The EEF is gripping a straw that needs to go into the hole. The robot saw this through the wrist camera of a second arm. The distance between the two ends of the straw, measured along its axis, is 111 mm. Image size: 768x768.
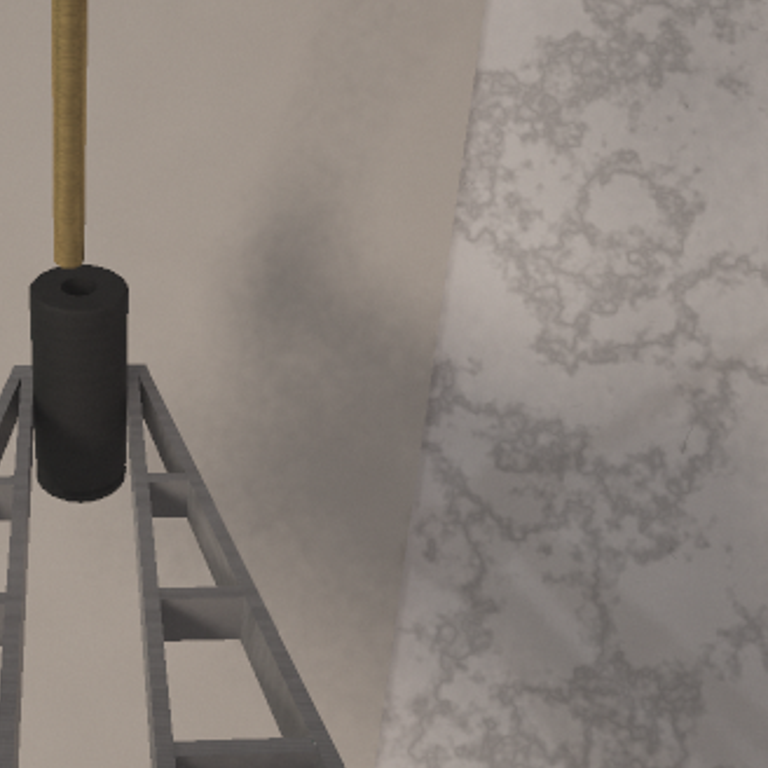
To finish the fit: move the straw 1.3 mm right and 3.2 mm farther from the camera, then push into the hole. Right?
Not yet. Swing the straw's rear end 12 degrees farther from the camera, pivoting on its tip. Then make that move, and slide it straight in.
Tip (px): (69,258)
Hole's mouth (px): (78,286)
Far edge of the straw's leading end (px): (68,248)
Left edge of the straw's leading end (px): (53,258)
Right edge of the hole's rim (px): (97,286)
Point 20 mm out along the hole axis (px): (77,152)
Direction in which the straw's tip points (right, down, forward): [-0.04, 0.73, 0.69]
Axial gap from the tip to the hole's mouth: 6.2 mm
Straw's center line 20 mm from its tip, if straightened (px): (66,116)
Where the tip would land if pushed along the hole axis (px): (69,298)
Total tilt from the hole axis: 12 degrees
